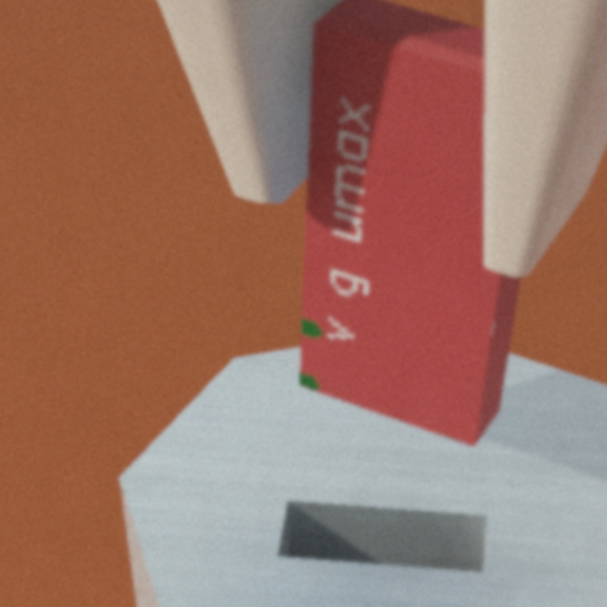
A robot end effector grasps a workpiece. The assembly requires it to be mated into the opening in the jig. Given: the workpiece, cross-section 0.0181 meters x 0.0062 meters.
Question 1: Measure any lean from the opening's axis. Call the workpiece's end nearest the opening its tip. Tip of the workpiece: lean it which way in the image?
Right
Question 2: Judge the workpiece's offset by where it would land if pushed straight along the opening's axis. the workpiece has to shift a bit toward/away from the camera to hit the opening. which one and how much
toward, 5.9 mm
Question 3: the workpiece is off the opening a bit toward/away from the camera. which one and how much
away, 5.9 mm
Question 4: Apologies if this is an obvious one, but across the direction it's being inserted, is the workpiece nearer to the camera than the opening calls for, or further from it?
further
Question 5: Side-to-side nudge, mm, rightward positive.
-1.0 mm
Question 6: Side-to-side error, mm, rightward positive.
1.0 mm
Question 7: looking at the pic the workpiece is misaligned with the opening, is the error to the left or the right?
to the right
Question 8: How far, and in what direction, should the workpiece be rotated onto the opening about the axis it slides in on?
20 degrees counterclockwise
